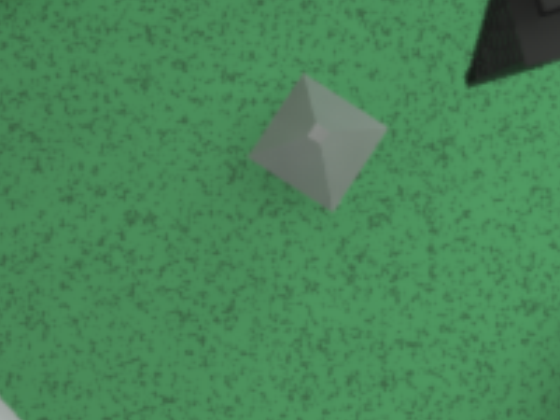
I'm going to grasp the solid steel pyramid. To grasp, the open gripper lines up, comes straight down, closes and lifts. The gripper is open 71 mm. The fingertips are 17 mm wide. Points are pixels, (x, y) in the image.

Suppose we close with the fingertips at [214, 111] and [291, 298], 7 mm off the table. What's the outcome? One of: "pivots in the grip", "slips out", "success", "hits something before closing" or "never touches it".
never touches it
